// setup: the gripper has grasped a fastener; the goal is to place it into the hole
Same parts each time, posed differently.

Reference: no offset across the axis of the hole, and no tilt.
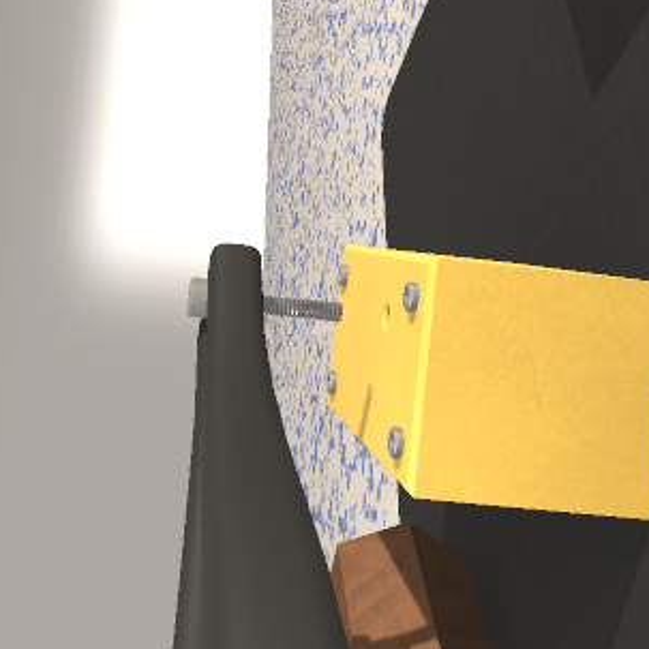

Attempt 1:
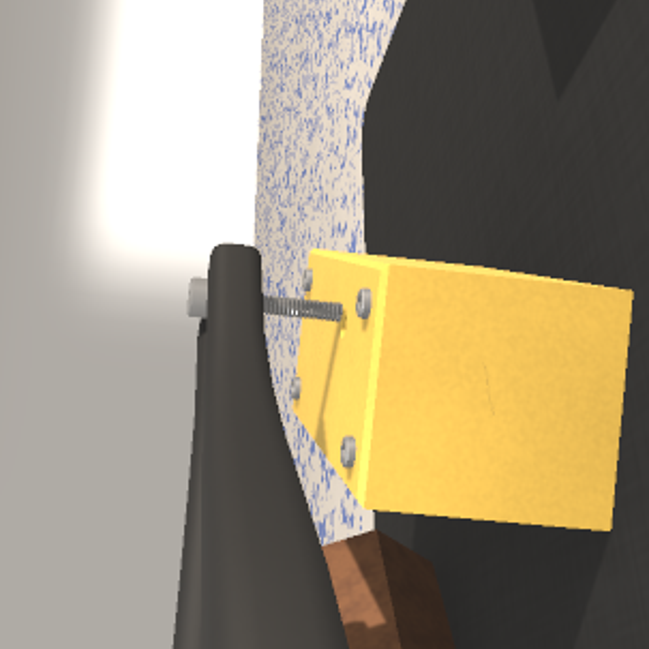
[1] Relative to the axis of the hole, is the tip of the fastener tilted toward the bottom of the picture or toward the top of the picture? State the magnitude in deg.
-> 0.0 deg
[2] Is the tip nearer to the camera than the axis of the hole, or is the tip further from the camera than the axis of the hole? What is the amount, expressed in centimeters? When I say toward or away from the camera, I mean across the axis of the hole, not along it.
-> further, 0.18 cm
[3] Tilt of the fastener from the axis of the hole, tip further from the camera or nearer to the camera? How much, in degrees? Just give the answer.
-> 0.0 deg
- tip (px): (340, 312)
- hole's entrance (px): (343, 323)
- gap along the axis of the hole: 0.01 cm

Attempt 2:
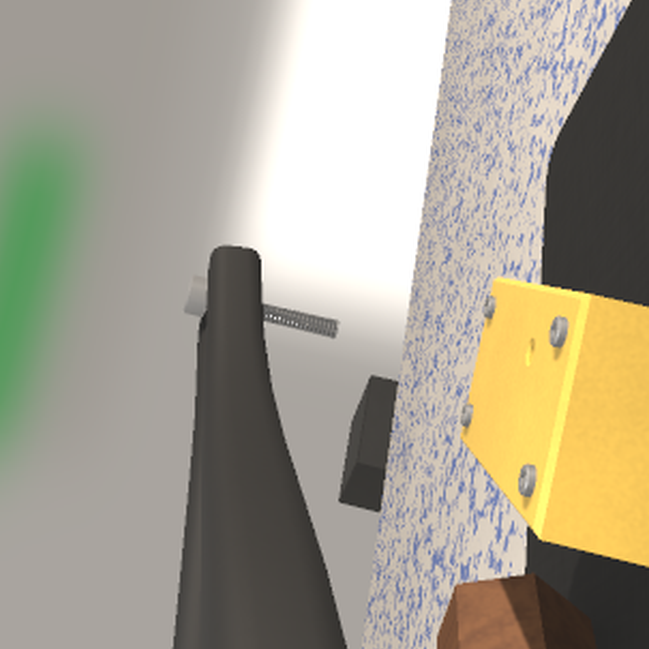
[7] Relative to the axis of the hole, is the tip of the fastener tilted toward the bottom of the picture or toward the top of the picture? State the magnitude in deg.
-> down, 0.5 deg
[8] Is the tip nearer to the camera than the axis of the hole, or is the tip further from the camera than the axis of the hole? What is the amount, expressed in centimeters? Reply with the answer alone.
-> further, 0.12 cm
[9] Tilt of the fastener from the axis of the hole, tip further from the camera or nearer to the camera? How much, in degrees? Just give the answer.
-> further, 5.7 deg
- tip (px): (336, 329)
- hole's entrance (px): (530, 352)
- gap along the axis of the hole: 2.71 cm

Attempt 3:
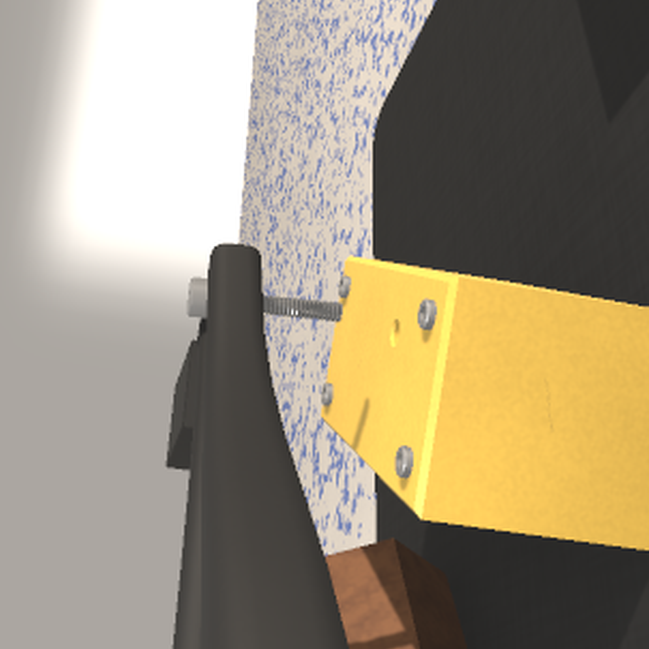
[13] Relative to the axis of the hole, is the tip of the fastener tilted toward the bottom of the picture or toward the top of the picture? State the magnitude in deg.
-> up, 2.9 deg
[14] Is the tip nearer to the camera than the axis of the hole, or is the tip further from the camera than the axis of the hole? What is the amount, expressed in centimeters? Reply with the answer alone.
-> further, 0.23 cm
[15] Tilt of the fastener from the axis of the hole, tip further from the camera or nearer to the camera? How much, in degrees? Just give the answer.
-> nearer, 2.4 deg
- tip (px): (340, 312)
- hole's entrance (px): (394, 333)
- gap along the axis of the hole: 0.78 cm

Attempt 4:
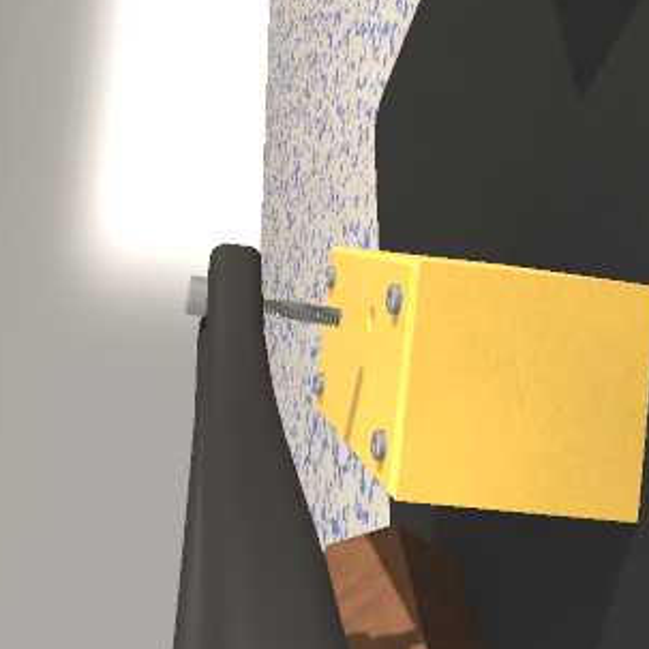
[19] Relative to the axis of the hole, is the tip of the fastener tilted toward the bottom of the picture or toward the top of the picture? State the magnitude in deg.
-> down, 2.6 deg
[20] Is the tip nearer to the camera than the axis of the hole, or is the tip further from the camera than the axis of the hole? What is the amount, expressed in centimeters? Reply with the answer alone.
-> nearer, 0.10 cm
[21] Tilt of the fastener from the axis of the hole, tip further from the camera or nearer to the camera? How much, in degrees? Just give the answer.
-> nearer, 3.2 deg
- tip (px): (339, 317)
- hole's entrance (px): (370, 319)
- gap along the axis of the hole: 0.48 cm

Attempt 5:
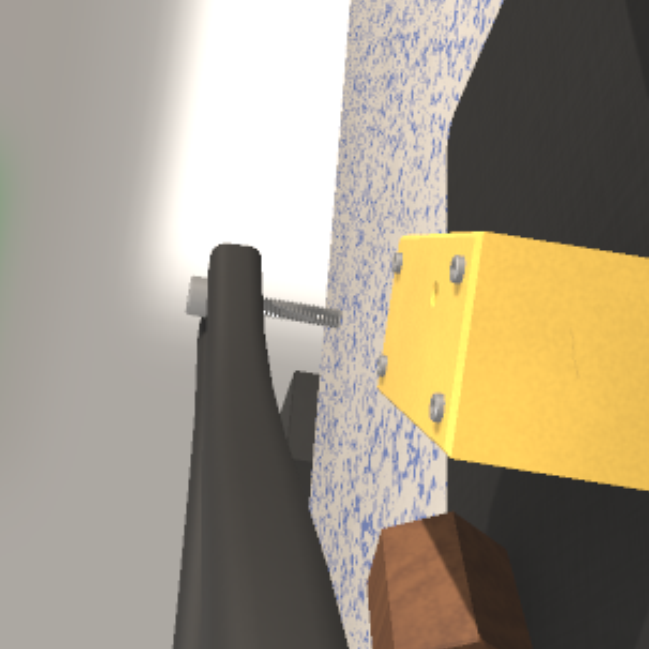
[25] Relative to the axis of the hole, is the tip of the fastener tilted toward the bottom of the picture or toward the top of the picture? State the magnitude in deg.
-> up, 0.1 deg
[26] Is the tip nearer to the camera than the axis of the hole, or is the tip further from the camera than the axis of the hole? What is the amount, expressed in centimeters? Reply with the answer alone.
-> nearer, 0.67 cm
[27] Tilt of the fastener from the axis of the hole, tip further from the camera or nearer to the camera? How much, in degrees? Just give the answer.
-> further, 2.7 deg
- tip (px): (339, 319)
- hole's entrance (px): (434, 294)
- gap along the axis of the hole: 1.47 cm

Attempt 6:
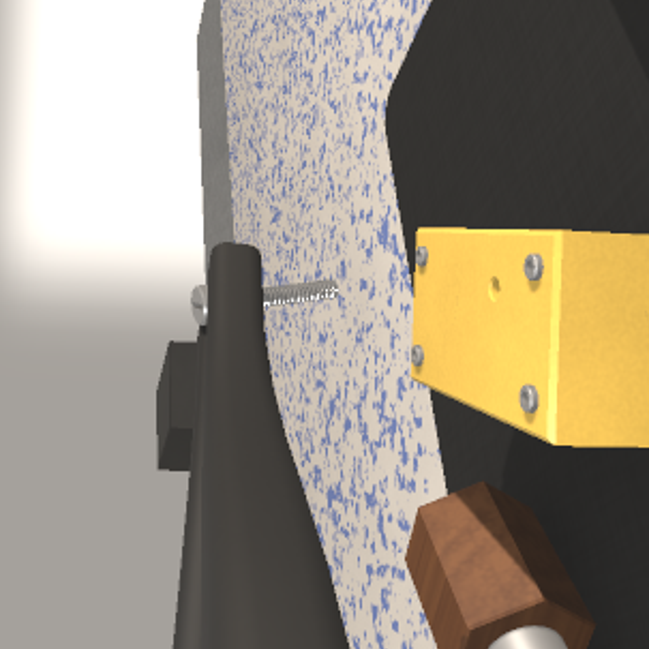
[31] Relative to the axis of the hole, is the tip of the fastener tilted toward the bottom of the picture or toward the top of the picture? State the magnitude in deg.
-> up, 8.5 deg
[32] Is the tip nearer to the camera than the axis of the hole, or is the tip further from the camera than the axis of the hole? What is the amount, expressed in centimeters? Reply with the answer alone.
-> nearer, 0.46 cm
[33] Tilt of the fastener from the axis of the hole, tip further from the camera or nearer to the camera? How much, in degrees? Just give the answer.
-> further, 12.6 deg
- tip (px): (334, 288)
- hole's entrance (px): (494, 288)
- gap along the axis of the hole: 2.78 cm

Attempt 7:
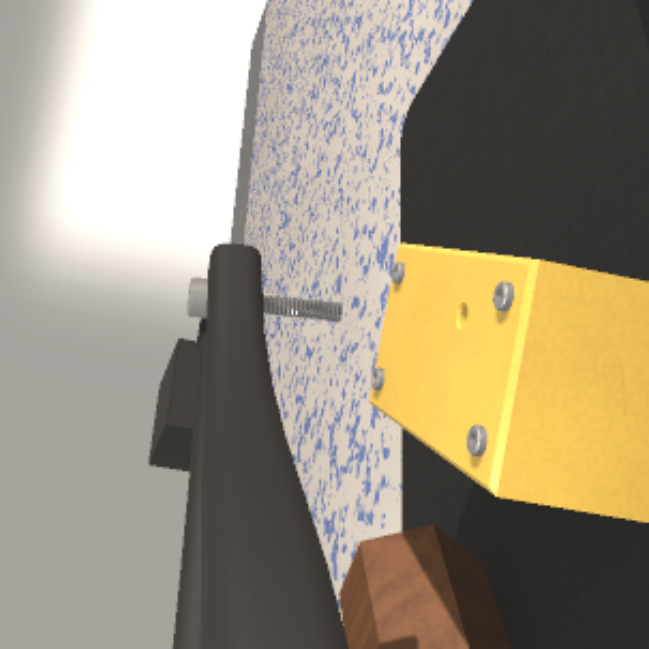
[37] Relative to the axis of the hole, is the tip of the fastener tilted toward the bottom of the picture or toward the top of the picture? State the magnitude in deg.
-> up, 4.8 deg
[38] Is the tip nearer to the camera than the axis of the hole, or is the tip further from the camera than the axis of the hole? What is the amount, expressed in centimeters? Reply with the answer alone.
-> further, 0.22 cm
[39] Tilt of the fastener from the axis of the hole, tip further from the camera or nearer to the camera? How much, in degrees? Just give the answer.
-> nearer, 3.3 deg
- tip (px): (340, 312)
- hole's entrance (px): (461, 316)
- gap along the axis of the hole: 1.74 cm
